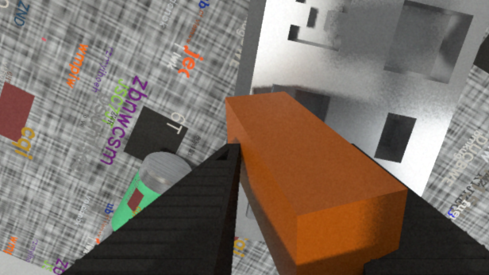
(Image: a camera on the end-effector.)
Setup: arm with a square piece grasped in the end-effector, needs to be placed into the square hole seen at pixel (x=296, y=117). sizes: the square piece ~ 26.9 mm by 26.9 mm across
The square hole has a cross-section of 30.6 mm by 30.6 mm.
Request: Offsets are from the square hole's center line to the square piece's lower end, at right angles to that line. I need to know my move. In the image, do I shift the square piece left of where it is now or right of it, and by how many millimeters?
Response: Right of it, 18.8 mm

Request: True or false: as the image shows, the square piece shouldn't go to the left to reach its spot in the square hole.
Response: True

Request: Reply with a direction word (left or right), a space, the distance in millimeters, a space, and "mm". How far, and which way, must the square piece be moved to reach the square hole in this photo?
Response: right 18.8 mm

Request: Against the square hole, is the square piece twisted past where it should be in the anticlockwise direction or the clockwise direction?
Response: anticlockwise

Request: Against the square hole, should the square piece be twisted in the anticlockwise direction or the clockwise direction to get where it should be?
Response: clockwise

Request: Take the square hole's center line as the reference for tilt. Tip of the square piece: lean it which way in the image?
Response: Right

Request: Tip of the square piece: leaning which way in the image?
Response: Left

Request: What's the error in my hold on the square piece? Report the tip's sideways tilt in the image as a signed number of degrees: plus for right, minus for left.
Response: -22°

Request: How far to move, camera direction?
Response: 3.8 mm away from the camera.

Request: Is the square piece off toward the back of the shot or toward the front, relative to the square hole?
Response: Toward the front

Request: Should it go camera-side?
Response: No.
